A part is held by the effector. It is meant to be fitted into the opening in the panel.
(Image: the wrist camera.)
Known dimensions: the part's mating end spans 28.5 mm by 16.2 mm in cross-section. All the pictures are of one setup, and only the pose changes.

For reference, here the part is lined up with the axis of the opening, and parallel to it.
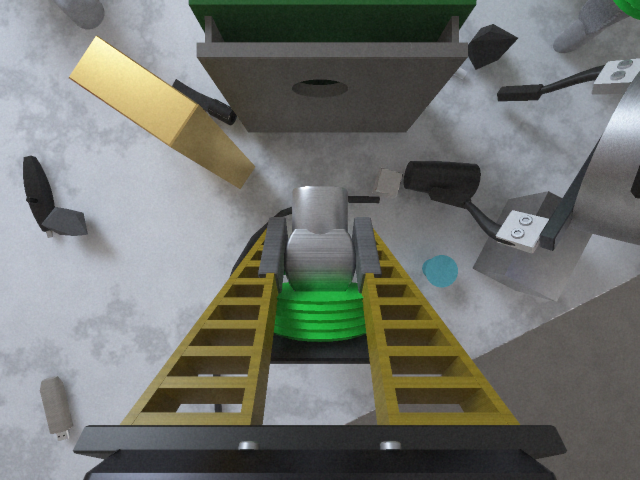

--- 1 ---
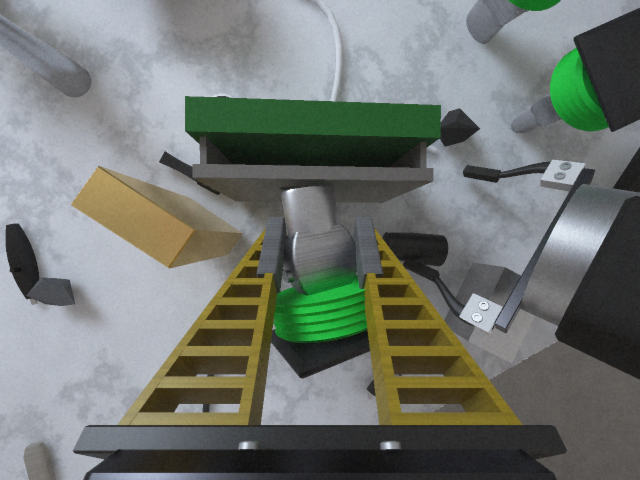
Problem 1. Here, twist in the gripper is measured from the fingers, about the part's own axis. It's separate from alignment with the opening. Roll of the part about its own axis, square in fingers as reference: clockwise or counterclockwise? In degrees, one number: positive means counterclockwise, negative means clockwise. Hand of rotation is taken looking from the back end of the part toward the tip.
-24
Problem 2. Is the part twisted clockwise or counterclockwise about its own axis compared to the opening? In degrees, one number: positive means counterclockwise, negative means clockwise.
-20
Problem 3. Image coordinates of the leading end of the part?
x=307, y=189
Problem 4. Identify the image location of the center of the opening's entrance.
x=305, y=188
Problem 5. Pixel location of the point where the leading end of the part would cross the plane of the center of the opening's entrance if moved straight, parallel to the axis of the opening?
x=307, y=184

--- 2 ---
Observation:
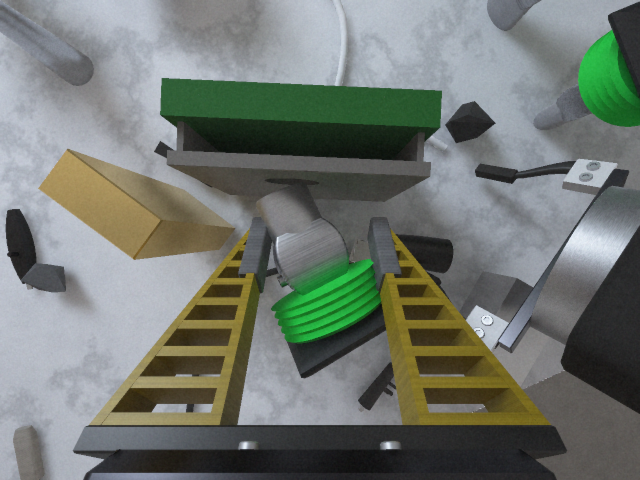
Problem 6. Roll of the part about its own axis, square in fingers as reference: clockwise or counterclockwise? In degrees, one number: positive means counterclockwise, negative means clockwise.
-14
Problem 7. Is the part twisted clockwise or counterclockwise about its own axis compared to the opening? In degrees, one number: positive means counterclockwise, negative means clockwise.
-14
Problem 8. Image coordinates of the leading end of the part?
x=280, y=192
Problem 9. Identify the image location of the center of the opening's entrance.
x=292, y=181
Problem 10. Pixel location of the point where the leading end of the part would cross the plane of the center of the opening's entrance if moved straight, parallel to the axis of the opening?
x=281, y=180

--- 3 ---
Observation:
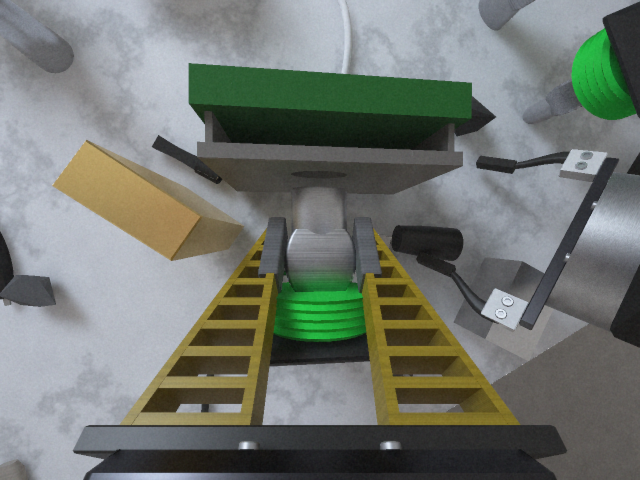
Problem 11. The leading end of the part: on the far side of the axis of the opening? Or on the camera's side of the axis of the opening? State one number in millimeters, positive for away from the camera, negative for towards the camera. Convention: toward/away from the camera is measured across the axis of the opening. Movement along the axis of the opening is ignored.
0.1
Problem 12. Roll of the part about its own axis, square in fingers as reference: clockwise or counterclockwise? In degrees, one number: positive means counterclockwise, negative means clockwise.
-6
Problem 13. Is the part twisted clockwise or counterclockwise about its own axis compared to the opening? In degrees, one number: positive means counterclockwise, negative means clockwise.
0
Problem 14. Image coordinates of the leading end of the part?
x=319, y=189
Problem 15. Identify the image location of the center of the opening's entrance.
x=319, y=174
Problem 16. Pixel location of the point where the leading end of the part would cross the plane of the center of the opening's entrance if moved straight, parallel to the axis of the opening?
x=319, y=174

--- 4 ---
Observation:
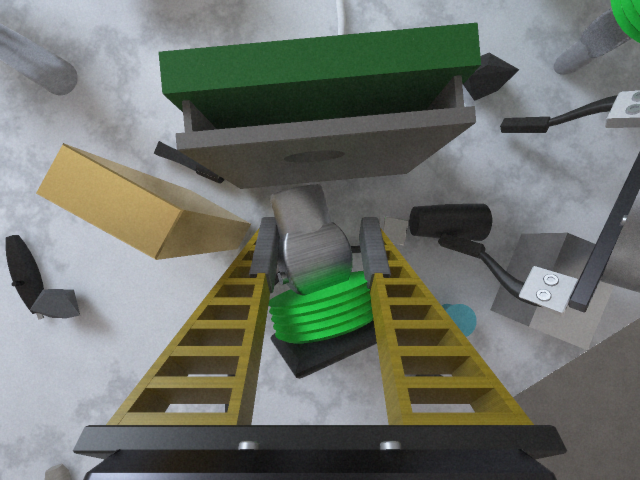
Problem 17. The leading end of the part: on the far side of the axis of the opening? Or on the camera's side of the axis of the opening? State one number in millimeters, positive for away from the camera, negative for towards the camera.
12.0
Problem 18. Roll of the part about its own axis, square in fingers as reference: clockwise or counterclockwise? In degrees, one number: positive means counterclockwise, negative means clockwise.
-21
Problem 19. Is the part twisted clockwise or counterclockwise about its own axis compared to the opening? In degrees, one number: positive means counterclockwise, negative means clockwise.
-21
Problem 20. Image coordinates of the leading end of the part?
x=296, y=190
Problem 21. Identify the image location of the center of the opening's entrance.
x=314, y=156
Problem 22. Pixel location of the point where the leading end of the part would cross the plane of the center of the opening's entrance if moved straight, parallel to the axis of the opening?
x=293, y=165

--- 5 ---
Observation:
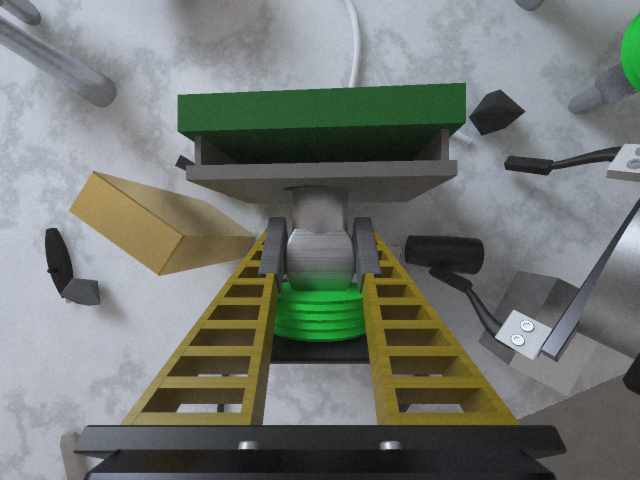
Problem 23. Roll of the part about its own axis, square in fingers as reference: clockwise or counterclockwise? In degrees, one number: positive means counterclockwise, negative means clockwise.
0
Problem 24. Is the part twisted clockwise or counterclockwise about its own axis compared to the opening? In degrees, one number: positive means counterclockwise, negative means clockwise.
-4
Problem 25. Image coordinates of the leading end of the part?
x=319, y=189
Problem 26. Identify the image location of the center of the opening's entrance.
x=310, y=188
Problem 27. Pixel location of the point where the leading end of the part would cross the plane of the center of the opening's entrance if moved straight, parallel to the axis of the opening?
x=319, y=188

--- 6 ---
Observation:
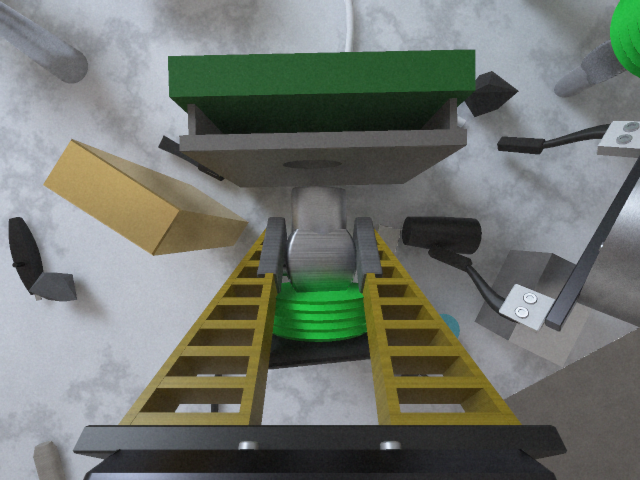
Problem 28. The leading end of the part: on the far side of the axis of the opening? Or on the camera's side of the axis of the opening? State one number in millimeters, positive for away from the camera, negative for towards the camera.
6.7
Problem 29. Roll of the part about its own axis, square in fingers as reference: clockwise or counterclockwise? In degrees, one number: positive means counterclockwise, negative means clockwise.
-12
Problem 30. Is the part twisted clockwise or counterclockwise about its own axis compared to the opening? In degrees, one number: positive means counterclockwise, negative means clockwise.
-12
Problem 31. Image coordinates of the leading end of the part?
x=319, y=189
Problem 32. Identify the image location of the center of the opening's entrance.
x=312, y=164
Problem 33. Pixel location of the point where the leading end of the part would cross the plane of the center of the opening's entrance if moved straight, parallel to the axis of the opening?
x=318, y=167

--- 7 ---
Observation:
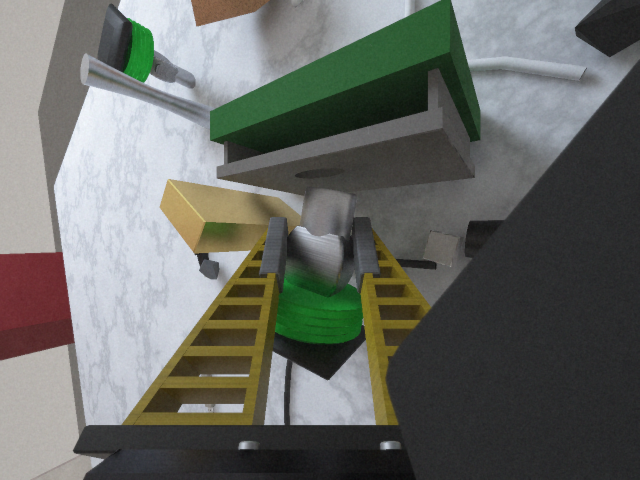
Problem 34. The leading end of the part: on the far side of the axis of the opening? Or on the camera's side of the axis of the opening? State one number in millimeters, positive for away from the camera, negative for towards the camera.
-0.1
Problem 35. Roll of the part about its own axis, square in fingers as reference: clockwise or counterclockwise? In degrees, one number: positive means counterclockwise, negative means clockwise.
29
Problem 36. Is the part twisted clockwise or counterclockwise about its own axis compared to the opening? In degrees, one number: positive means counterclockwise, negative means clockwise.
-7
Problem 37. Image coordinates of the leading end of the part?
x=331, y=190
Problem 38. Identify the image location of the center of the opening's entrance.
x=318, y=173
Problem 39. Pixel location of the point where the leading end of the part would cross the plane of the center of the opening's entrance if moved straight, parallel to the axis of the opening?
x=331, y=173
